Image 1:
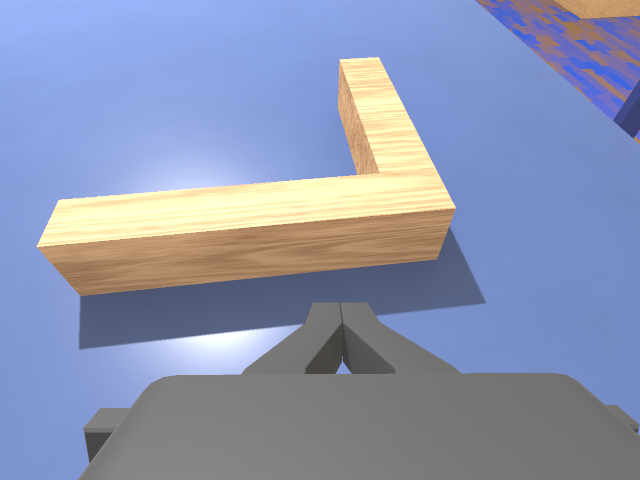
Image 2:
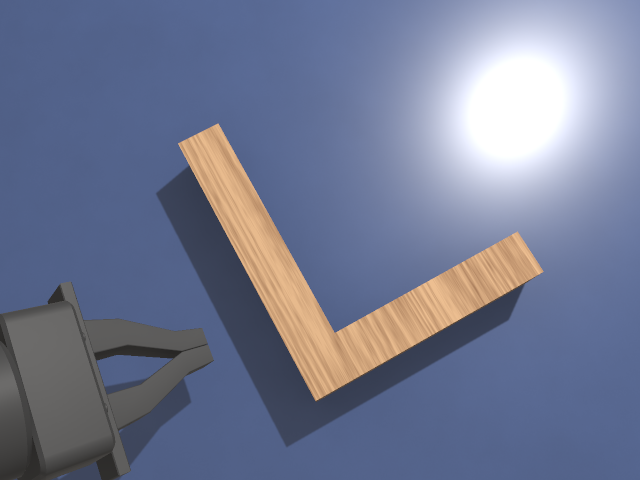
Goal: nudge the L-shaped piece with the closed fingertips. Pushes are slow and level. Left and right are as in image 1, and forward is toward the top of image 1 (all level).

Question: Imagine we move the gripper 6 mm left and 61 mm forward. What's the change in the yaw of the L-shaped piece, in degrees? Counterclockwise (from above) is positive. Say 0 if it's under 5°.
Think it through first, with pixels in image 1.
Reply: The push goes from (339, 320) to (320, 199).
In image 1, it goes mostly up.
The center of mass is at (315, 183). Projected to the push's height, it's at (315, 171).
The push's line passes through the center of mass.
Pushing up, through the center of mass, slides it with almost no turn.
Answer: 0
